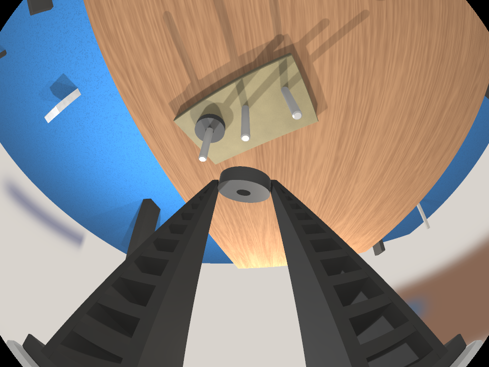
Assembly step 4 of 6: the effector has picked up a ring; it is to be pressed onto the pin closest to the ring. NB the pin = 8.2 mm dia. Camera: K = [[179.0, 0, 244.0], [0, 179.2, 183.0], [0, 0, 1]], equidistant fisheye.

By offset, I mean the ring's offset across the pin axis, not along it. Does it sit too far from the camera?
Yes.
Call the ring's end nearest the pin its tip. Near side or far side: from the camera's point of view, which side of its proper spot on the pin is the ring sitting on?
Far side
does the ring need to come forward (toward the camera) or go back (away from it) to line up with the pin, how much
forward, 3.8 mm
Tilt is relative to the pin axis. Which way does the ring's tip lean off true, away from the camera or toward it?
Toward
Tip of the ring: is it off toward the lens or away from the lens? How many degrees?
Toward the lens, 12°
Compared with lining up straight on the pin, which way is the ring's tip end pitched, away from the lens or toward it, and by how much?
Toward the lens, 12°
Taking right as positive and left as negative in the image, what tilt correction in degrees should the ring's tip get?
-8°
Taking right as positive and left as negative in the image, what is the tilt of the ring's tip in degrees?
8°
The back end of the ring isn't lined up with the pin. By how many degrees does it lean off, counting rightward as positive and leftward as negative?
-8°
